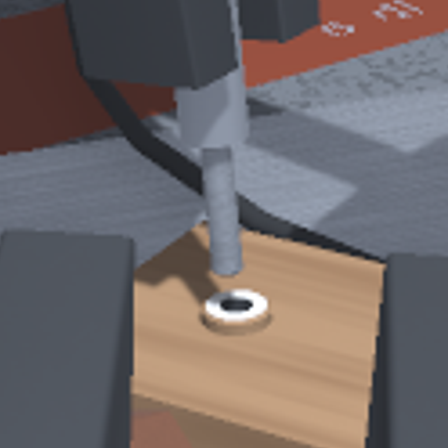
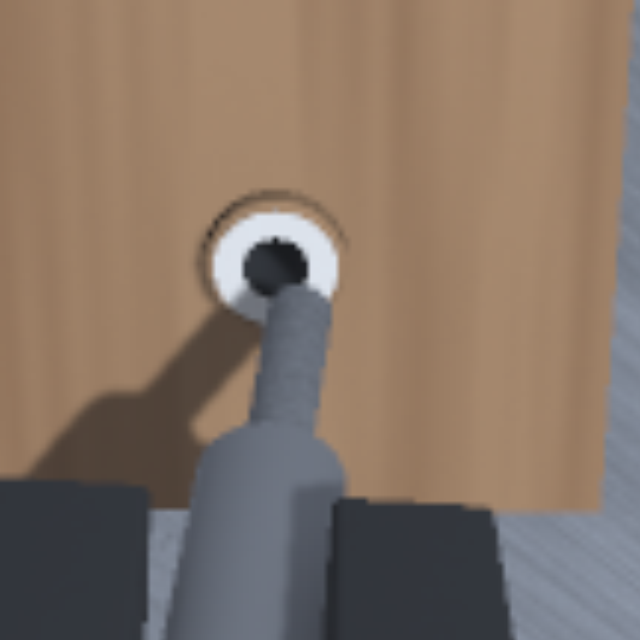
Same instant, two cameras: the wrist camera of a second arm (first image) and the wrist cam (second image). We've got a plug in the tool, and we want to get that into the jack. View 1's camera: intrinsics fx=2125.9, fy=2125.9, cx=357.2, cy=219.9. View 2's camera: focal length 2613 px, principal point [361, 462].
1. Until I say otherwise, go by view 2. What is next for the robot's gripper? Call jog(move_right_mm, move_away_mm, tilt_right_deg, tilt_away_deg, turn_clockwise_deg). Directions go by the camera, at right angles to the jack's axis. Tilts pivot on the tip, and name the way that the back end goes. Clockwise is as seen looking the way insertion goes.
jog(-1.7, 0.1, 4, -7, 0)
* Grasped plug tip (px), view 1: [228, 273]
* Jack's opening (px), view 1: [236, 305]
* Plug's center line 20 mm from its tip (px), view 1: [213, 122]
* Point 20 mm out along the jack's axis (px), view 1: [231, 164]
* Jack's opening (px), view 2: [275, 268]
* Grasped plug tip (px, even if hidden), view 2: [301, 306]
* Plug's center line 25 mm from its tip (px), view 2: [258, 561]
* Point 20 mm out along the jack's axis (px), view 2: [268, 422]
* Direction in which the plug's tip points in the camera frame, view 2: [0.07, -0.61, 0.79]
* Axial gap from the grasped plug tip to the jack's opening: 5.4 mm
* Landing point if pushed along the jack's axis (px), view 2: [302, 267]
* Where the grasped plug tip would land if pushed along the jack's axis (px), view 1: [229, 310]
